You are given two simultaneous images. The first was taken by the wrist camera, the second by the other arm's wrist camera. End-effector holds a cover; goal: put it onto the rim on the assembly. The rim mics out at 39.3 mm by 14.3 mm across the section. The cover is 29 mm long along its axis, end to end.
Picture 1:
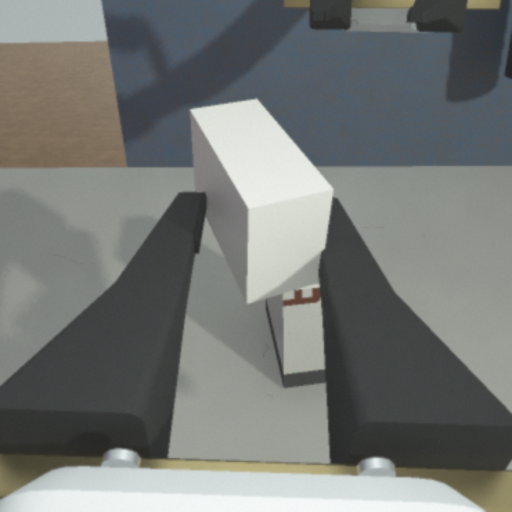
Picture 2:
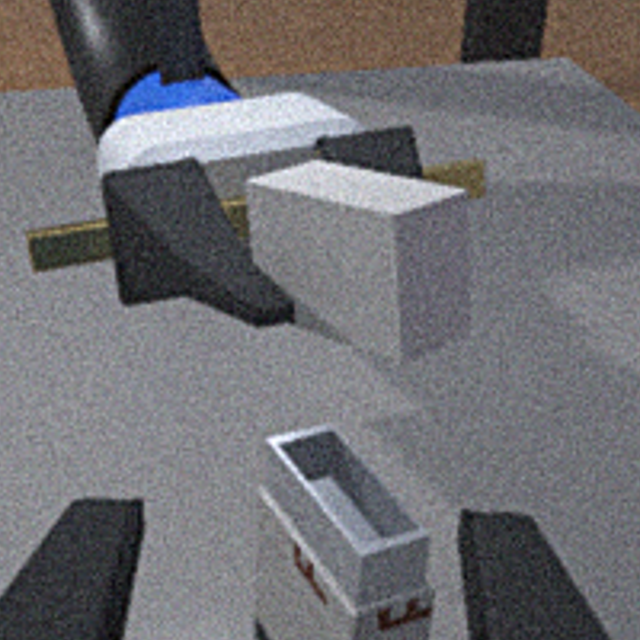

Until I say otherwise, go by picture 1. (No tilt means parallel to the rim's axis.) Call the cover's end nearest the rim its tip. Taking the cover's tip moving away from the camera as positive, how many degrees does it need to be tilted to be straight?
-11°
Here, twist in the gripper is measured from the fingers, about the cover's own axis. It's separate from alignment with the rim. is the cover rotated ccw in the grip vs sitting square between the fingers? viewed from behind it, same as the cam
yes
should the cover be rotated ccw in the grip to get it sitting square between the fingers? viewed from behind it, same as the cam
no
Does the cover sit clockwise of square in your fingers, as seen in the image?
No
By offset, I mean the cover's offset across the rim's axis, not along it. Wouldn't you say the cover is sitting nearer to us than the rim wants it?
Yes
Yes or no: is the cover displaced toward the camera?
Yes
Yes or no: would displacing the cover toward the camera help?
No
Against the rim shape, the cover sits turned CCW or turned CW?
CCW
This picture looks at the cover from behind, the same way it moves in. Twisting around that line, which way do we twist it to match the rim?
Clockwise.
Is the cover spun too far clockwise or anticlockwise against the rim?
anticlockwise
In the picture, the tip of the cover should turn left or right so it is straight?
right
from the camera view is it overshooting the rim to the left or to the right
to the left
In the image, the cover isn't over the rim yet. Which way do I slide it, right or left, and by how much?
Right, 13.9 mm
